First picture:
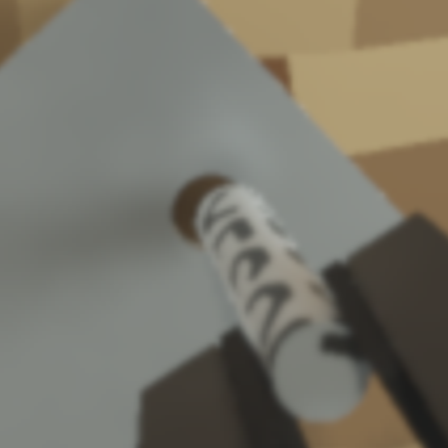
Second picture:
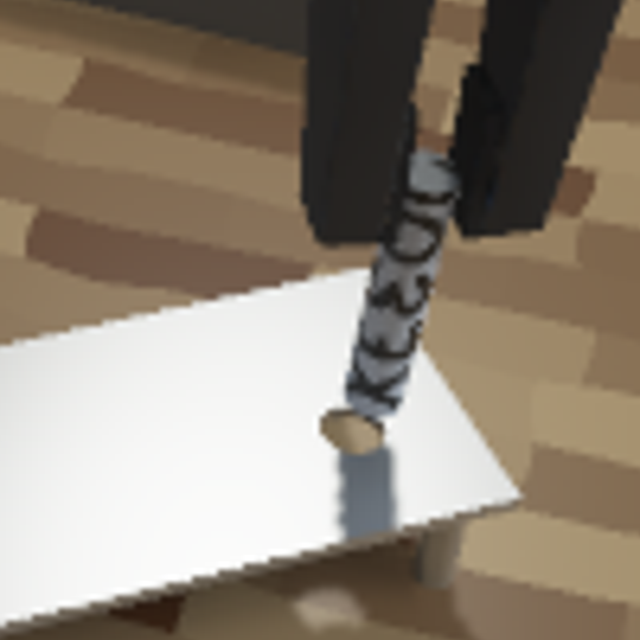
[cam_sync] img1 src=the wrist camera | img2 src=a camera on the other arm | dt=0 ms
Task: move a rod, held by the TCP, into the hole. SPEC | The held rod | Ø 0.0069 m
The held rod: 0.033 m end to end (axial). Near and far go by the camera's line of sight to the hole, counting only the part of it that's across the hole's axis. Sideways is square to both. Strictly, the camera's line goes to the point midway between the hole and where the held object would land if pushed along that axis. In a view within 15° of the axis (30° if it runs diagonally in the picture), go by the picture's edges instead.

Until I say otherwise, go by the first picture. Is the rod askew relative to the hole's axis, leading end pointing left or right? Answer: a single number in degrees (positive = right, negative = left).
-3
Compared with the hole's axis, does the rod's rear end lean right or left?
Right
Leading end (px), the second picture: [372, 396]
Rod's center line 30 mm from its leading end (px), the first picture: [310, 351]
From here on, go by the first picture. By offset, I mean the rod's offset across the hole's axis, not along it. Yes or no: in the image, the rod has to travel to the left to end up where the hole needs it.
Yes
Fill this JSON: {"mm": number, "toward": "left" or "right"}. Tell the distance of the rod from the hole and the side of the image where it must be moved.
{"mm": 1.7, "toward": "left"}
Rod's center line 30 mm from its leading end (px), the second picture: [422, 196]
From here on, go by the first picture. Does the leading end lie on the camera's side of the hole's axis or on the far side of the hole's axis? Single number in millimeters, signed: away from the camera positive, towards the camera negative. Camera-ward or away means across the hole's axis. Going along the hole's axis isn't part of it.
-0.1
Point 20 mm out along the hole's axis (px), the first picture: [239, 289]
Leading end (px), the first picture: [233, 222]
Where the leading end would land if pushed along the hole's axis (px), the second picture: [367, 428]
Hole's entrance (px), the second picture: [352, 428]
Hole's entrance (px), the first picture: [210, 212]
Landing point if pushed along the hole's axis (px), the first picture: [226, 204]
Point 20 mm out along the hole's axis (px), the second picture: [373, 300]
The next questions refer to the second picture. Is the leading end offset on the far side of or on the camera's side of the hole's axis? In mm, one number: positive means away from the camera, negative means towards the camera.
+0.5
